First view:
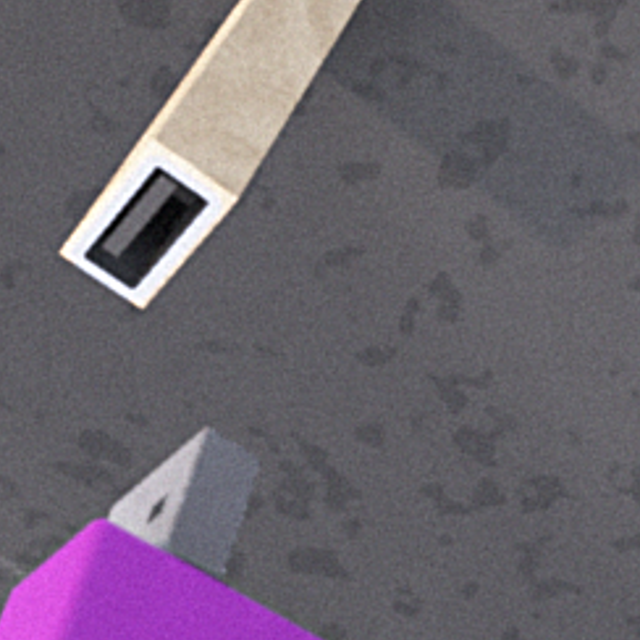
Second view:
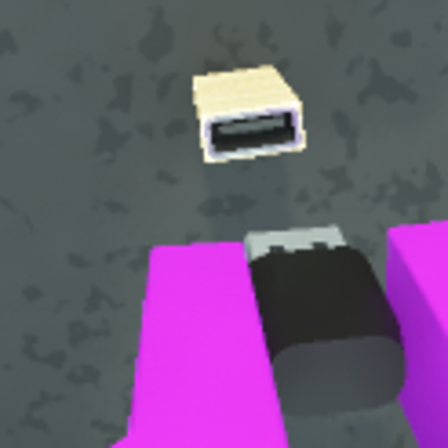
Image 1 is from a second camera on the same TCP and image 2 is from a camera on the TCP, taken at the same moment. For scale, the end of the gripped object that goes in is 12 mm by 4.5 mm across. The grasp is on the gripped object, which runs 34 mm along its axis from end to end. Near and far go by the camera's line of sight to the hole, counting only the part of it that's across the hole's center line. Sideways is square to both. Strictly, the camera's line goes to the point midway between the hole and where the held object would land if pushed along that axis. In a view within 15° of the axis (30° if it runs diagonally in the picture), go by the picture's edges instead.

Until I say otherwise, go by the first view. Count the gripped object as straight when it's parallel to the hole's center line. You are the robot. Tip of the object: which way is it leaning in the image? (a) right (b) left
b
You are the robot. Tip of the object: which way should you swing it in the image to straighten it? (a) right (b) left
a
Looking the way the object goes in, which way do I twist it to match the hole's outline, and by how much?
Counterclockwise, 4°
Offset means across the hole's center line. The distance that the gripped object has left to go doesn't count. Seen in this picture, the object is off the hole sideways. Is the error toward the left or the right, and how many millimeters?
Toward the right, 12 mm
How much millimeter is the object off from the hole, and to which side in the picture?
12 mm to the right
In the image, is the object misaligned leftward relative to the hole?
No
